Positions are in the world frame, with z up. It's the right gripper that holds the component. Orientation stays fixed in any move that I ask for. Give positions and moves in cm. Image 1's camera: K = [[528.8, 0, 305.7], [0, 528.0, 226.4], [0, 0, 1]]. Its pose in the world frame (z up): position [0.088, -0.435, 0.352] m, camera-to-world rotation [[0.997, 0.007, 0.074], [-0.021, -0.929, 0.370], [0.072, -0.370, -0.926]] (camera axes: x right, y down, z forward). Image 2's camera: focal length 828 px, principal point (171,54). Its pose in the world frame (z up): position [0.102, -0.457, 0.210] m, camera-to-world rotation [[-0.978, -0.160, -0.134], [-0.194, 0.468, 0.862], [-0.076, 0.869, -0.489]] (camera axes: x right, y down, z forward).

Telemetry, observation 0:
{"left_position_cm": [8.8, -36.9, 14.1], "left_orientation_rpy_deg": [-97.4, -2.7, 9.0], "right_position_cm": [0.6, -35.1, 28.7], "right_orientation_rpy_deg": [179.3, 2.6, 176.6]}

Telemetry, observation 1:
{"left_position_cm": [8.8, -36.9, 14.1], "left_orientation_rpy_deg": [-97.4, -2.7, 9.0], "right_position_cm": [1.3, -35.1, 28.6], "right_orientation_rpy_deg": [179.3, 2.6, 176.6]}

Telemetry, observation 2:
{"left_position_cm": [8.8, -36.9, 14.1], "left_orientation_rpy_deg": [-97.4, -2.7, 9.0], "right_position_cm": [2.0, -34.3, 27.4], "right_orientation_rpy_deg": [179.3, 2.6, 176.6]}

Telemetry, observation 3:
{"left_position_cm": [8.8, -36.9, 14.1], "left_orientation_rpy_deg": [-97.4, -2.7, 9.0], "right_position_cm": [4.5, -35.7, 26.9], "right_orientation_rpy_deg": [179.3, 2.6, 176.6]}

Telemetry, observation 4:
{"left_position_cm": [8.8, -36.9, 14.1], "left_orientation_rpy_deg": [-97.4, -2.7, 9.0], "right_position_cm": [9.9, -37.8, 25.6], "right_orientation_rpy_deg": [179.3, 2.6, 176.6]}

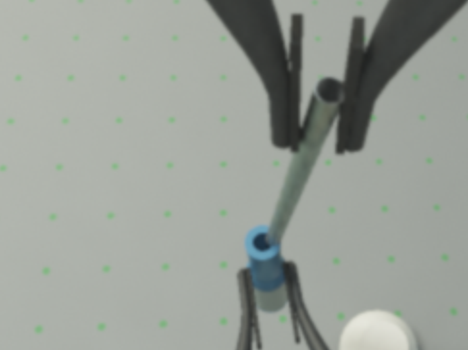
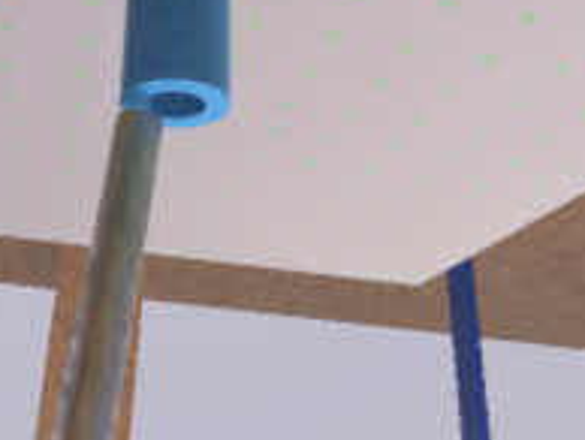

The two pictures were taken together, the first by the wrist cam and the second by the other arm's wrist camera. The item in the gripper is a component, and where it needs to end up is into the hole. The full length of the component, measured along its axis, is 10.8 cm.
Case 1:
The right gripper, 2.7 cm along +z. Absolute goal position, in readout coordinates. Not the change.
[9.9, -37.8, 28.3]
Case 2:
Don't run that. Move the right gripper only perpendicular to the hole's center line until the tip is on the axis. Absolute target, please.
[9.5, -37.9, 25.6]
